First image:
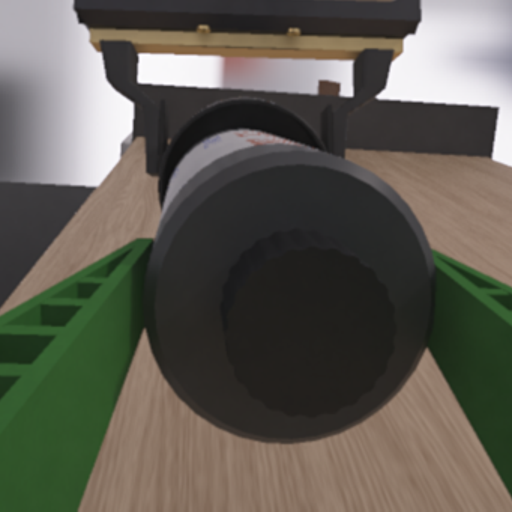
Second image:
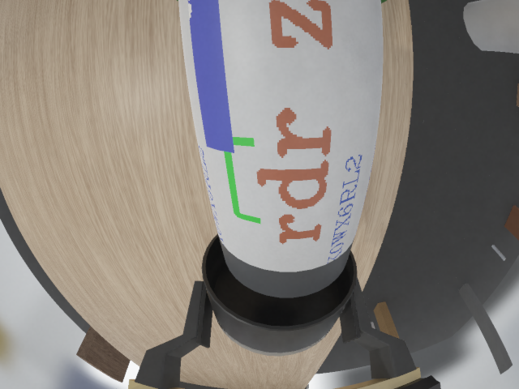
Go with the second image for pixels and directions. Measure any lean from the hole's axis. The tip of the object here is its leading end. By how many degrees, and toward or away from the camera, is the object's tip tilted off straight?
3 degrees, away from the camera.
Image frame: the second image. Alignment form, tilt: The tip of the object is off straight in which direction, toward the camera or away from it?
The tip is off straight by 3° away from the camera.
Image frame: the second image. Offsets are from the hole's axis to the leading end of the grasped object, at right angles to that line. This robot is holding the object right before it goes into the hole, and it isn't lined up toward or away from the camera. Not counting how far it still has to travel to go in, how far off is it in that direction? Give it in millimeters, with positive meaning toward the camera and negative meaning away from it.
-4 mm
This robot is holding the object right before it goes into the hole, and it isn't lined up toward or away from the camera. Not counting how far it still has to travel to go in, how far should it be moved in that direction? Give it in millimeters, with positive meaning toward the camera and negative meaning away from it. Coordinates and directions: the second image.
+4 mm
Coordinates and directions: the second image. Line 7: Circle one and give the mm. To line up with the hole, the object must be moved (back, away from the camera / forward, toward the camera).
Forward, toward the camera, 4 mm
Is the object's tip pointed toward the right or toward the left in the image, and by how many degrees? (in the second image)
Toward the right, 4°
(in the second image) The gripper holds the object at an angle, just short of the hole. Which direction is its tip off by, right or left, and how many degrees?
Right, 4 degrees
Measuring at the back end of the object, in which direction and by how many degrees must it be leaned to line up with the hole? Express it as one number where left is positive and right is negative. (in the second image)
-4°
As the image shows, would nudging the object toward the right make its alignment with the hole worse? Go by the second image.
Yes
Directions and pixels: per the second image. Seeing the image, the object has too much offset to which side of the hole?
The right
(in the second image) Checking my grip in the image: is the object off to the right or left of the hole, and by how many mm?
Right, 2 mm
